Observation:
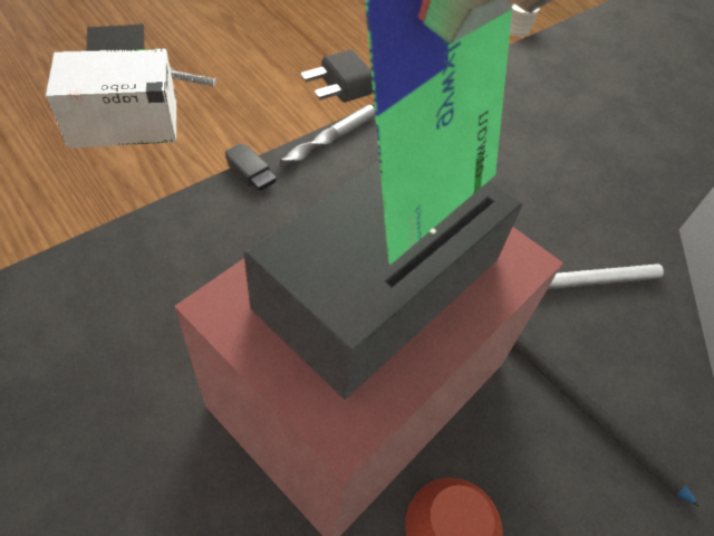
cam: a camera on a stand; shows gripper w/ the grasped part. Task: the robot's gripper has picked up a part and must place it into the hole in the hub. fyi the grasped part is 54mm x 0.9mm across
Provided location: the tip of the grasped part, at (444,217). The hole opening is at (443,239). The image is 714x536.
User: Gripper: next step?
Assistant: Tilt the part's back end 11 degrees to the right, pivoting on its tip. Shift the part 1.7 mm to the right and 1.6 mm toward the viewer. Then push it straight in.
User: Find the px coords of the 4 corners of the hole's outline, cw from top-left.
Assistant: (385,281), (487,197), (494,201), (392,287)
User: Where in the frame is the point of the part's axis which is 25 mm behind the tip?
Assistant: (445,159)
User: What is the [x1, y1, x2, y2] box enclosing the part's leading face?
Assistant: [391, 176, 493, 262]
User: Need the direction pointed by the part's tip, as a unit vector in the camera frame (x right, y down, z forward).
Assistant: [0.10, 0.63, 0.77]
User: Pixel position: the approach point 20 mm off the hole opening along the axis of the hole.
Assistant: (455,200)
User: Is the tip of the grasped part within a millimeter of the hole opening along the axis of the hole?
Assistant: no
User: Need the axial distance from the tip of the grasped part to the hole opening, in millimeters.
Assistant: 9.4
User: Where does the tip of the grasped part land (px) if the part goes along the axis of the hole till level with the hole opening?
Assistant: (439,234)
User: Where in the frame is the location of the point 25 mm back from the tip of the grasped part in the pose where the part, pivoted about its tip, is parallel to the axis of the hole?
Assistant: (461,163)
